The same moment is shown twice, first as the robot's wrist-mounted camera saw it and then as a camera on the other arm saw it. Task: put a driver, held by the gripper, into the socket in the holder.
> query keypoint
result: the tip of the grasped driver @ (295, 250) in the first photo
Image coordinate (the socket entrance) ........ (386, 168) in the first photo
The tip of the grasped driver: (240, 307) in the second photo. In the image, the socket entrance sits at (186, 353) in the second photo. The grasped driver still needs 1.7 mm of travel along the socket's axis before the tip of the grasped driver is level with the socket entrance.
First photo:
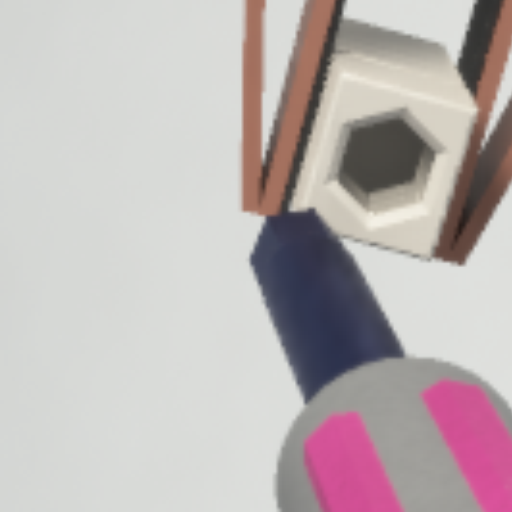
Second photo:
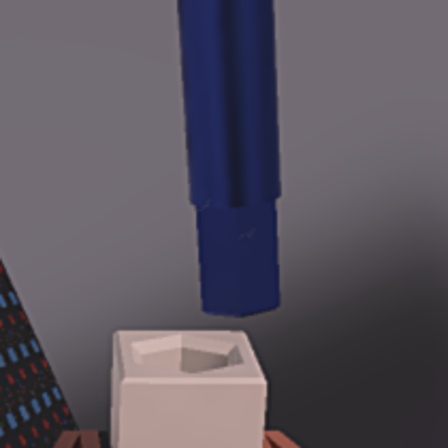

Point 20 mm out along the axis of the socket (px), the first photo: (403, 221)
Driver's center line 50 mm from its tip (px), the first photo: (393, 459)
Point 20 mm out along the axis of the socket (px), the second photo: (198, 116)
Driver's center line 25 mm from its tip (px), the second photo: (226, 21)
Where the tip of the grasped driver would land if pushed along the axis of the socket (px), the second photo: (239, 324)
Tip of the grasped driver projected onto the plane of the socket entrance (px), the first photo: (294, 245)

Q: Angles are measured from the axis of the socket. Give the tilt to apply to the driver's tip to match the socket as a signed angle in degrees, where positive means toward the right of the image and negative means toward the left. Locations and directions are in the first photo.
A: +6°

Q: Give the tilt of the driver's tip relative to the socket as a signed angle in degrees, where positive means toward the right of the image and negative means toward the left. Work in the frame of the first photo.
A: -6°

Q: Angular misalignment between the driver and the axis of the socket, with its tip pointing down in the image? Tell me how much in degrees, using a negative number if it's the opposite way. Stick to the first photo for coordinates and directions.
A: -3

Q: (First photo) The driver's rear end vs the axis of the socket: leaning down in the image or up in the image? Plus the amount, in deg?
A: Down, 3°

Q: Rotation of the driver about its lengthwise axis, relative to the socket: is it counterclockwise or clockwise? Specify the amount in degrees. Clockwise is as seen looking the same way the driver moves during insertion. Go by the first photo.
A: Clockwise, 6°

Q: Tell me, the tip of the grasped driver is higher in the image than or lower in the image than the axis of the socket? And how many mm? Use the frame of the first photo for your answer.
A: Lower, 7 mm

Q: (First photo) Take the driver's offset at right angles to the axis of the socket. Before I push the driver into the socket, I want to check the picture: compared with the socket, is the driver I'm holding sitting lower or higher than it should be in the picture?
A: lower

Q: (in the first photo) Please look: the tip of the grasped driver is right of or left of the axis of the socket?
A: Left

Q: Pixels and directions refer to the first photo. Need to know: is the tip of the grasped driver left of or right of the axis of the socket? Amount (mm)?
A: Left, 8 mm

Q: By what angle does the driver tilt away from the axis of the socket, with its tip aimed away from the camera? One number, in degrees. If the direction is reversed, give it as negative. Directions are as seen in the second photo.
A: 0
